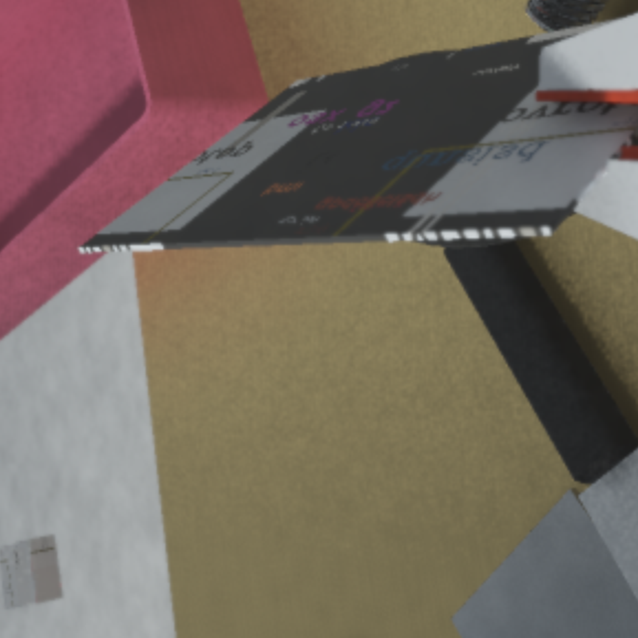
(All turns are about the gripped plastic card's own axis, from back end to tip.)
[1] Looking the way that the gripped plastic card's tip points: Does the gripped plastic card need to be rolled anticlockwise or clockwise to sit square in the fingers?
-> Clockwise
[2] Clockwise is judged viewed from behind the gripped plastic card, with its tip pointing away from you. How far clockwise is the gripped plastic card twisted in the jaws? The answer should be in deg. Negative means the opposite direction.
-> -30.6
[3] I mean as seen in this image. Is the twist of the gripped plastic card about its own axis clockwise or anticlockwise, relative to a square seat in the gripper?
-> Anticlockwise
